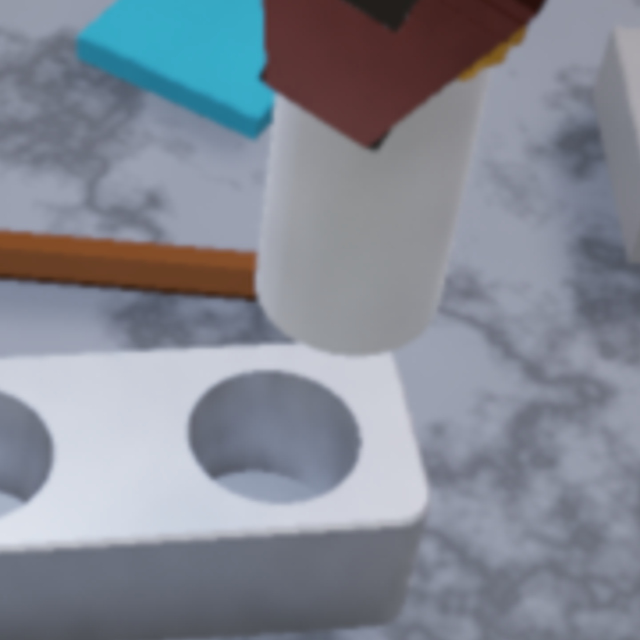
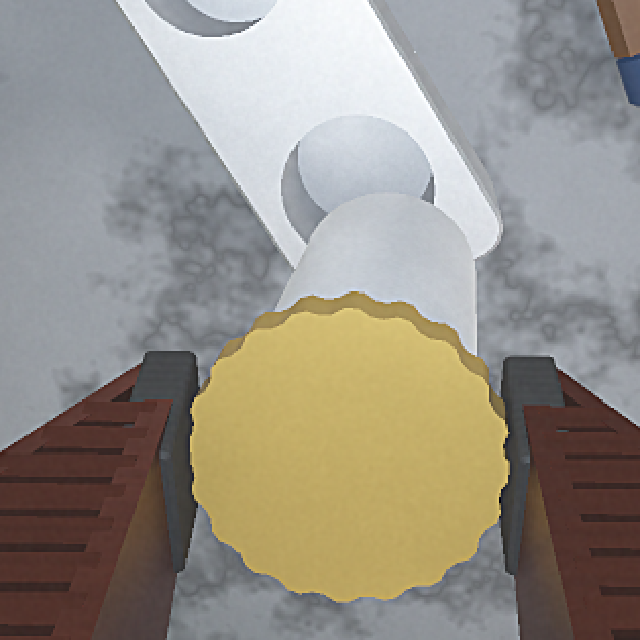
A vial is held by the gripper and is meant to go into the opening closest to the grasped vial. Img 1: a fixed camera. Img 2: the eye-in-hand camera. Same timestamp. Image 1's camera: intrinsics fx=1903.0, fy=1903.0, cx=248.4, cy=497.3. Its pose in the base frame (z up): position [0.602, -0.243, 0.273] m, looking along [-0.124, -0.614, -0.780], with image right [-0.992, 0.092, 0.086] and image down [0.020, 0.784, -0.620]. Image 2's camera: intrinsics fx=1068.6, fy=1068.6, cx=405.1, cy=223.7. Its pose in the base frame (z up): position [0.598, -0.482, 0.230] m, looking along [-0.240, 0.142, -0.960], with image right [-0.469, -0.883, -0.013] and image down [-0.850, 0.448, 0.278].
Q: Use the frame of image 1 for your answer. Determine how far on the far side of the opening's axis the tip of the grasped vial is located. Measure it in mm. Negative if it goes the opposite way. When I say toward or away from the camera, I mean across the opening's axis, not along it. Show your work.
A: Image 1: tip at (347, 290), opening at (274, 435)
Image 2: tip at (389, 274), opening at (358, 190)
Let g be the gap along the axis, d the offset away from image 1's camera, and s the offset to the right in image 1
s ≈ 7.9 mm
In image 1 it looks 24.1 mm out along the axis: 0.65 g + 0.76 d - 0.01 s = 24.1
In image 2 it looks 8.1 mm across the axis (right is positive): 0.89 d + 0.46 s = 8.1
Solving: g = 31.3 mm, d = 5.0 mm
Answer: +5.0

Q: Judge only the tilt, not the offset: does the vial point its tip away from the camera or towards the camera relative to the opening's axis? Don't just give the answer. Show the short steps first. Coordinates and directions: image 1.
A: If it were straight, the vial would be seen about 45° from end-on
It's seen about 43° from end-on
Its back end leans 45 - 43 = 2° towards the camera, so its tip points away from the camera
Answer: away

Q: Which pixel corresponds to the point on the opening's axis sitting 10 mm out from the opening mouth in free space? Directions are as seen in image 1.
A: (280, 395)

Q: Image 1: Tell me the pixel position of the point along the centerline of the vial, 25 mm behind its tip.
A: (366, 175)

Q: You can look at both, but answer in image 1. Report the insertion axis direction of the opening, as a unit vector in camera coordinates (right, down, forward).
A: [-0.09, 0.62, 0.78]

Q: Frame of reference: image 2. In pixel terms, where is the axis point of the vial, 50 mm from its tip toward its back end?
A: (358, 407)

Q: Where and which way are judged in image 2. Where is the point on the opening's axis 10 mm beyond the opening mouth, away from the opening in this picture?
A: (355, 204)

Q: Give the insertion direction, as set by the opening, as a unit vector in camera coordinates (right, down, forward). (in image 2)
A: [0.01, -0.28, 0.96]

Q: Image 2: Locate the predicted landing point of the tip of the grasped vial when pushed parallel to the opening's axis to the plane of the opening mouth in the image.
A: (393, 222)

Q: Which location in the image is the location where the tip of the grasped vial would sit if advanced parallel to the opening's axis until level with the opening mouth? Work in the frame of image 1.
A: (324, 420)

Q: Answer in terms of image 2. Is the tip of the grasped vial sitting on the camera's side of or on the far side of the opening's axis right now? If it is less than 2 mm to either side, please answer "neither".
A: far side

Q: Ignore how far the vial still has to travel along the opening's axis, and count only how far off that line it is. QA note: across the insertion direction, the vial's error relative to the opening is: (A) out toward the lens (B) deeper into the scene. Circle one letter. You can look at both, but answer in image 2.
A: B
